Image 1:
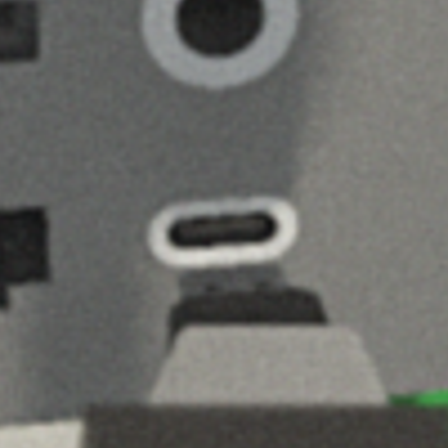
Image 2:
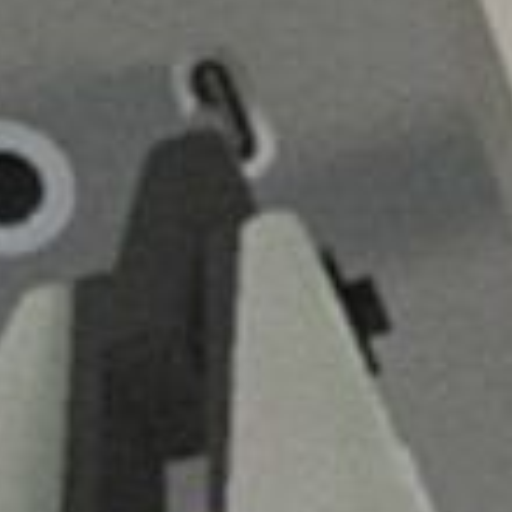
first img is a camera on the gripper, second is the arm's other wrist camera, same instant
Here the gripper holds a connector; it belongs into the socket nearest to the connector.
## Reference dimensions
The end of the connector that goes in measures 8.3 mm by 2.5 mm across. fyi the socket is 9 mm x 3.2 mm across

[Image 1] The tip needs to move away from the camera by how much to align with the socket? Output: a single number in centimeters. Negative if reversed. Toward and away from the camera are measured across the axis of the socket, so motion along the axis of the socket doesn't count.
0.01
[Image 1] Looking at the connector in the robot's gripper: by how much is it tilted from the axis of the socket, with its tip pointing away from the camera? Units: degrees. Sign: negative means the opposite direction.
4
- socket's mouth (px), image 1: (223, 231)
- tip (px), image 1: (231, 278)
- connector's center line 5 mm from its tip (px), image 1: (240, 312)
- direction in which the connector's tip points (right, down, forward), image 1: [-0.15, -0.55, 0.82]
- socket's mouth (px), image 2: (223, 112)
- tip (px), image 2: (220, 154)
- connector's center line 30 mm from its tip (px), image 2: (169, 378)
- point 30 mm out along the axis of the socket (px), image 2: (204, 312)
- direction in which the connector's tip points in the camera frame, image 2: [0.12, -0.52, 0.85]
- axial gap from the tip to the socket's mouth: 0.67 cm
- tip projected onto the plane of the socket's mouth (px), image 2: (224, 115)
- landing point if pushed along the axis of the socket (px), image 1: (220, 231)
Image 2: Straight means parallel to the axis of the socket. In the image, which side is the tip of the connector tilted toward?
Right
